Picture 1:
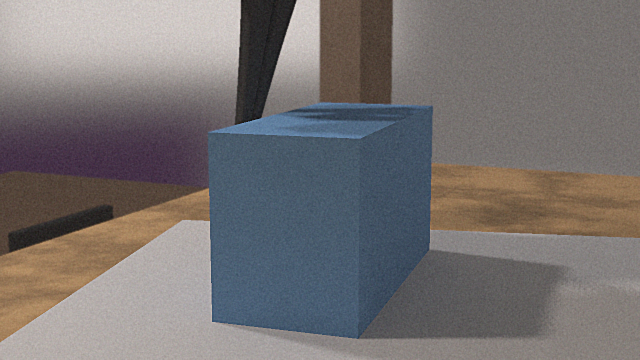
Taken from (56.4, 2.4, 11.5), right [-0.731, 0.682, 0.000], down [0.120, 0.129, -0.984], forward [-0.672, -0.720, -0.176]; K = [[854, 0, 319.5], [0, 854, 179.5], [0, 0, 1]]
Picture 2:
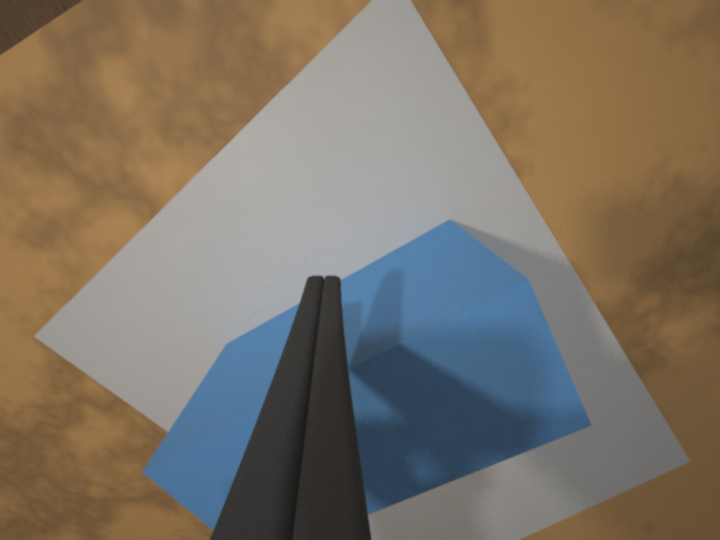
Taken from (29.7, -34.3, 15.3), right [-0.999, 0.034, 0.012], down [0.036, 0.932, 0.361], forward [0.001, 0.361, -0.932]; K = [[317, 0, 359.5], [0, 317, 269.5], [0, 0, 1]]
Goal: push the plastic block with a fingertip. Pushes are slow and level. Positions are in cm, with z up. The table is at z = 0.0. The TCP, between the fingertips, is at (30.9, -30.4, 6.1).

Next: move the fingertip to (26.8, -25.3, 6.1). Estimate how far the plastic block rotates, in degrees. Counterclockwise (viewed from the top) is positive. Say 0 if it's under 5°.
-36
